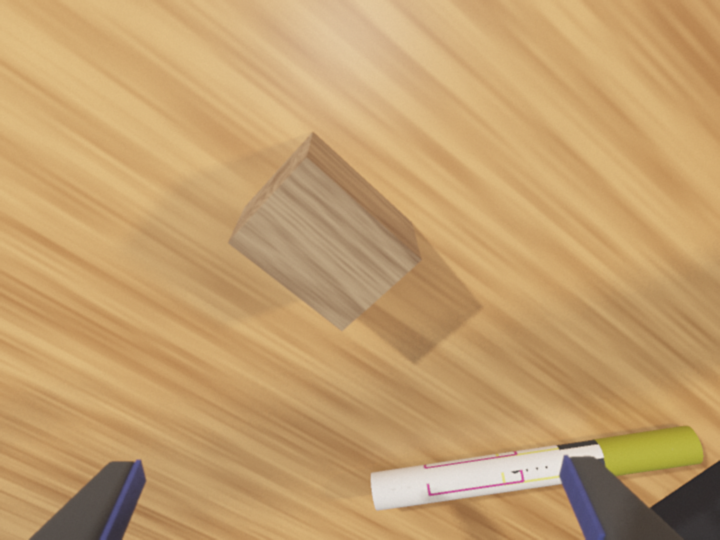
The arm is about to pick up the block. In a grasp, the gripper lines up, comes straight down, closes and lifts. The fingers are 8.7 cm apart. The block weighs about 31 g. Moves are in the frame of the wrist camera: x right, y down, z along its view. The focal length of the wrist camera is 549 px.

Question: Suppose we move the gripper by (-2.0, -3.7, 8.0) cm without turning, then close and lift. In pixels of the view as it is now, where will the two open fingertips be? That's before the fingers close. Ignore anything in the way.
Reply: (177, 283) and (423, 281)

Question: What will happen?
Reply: It slips out as the fingers close.
